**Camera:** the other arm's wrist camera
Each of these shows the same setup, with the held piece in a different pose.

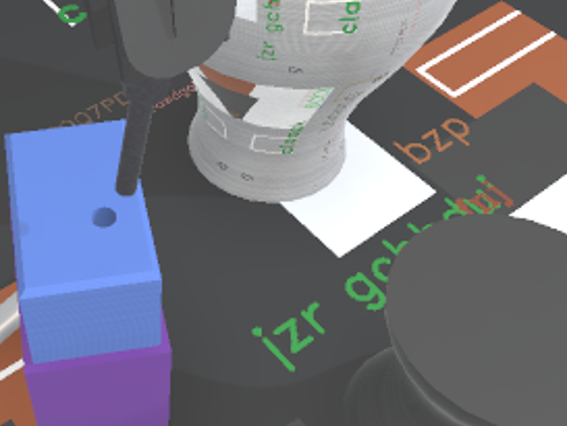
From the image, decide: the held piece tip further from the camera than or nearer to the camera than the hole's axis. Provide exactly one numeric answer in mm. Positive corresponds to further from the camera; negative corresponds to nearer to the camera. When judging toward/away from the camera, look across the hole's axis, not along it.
-2.3
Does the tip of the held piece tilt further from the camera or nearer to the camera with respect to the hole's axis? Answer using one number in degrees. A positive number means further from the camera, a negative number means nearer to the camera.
3
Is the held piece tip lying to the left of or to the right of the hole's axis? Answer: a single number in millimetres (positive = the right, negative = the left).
5.3

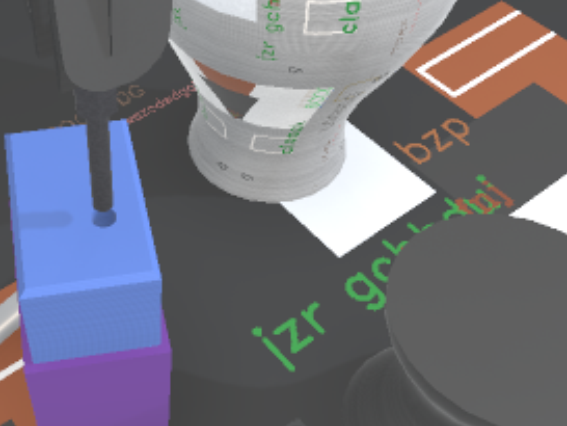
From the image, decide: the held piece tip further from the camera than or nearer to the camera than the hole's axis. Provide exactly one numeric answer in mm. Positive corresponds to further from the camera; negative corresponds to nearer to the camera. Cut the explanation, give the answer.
0.0
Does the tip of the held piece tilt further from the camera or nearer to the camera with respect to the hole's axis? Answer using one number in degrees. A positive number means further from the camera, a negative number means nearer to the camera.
0
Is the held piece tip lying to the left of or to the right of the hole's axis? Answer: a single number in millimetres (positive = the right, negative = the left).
0.0

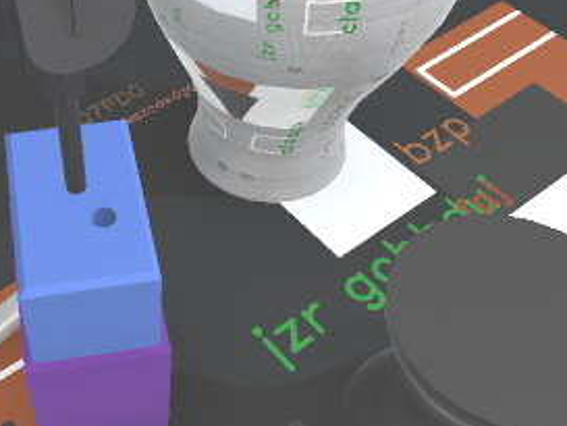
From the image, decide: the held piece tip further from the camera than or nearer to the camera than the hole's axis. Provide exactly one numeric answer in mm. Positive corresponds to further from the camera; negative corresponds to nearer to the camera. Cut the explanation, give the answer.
2.4
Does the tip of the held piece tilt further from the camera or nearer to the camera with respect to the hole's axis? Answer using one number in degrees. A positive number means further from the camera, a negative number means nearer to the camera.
2
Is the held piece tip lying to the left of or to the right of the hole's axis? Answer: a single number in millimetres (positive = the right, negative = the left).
-5.7

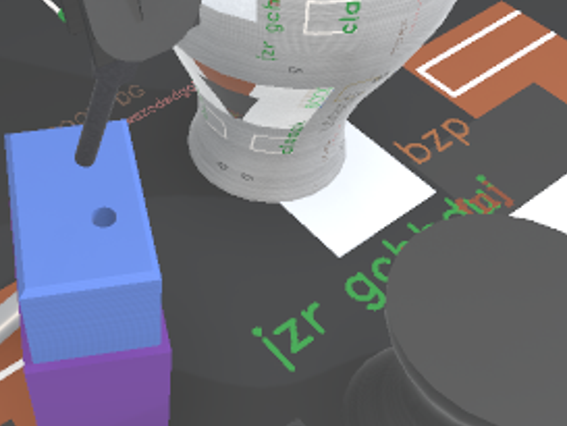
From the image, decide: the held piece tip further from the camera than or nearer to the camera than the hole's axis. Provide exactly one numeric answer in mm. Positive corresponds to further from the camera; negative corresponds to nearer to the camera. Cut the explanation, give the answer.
7.6
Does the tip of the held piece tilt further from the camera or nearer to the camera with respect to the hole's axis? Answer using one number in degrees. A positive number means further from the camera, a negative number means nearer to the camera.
8
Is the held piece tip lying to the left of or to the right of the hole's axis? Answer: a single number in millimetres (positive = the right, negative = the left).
-3.3

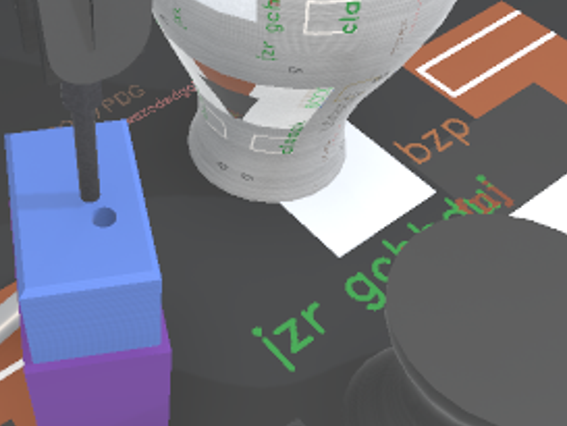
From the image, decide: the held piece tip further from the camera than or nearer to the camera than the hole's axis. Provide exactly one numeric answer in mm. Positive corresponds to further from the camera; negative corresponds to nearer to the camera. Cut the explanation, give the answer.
5.7
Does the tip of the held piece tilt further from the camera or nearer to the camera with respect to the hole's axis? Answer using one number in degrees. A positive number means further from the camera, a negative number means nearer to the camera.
0
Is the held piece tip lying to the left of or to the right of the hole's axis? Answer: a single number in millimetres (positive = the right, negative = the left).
-2.8

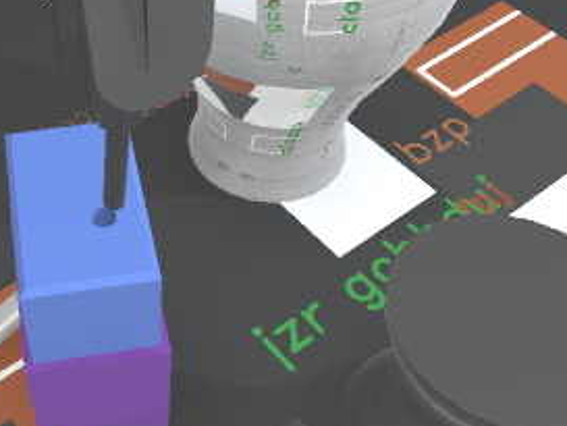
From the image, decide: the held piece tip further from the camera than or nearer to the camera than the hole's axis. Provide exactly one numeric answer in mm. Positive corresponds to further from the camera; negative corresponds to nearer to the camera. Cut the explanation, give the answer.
-6.1
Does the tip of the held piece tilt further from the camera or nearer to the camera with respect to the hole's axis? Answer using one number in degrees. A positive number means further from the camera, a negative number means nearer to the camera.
9
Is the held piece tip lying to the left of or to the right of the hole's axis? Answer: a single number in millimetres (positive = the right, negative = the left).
2.4

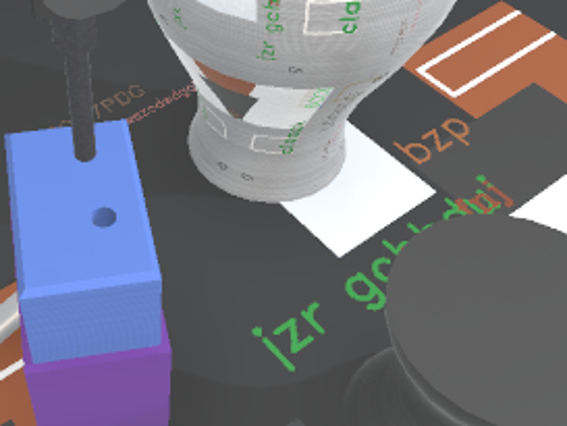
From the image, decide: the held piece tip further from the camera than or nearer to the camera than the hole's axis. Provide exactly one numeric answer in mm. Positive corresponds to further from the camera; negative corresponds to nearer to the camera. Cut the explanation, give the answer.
2.4
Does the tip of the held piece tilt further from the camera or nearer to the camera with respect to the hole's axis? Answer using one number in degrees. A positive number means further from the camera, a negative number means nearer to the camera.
0
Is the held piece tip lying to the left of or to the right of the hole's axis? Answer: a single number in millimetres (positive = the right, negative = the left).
-3.0

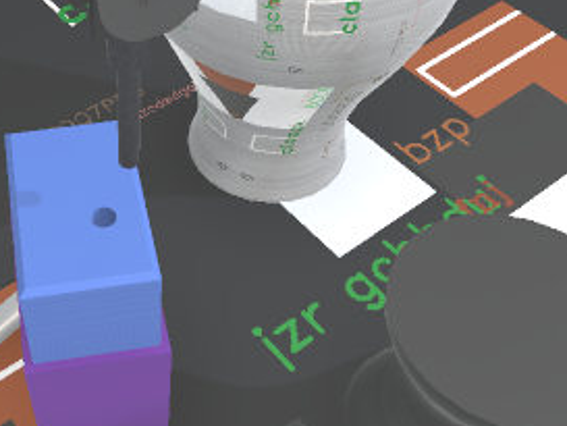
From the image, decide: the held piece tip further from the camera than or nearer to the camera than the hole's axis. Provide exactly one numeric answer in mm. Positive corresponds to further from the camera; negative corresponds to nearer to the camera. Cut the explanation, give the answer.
6.5
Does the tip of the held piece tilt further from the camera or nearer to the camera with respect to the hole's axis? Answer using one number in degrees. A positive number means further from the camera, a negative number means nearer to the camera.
2
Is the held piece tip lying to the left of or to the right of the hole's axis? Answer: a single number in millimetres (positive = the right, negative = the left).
6.4
